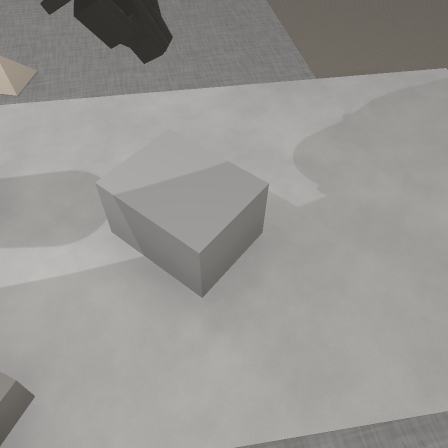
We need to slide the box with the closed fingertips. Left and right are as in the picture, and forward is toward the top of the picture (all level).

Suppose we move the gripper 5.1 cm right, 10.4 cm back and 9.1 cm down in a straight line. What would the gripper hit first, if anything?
The box
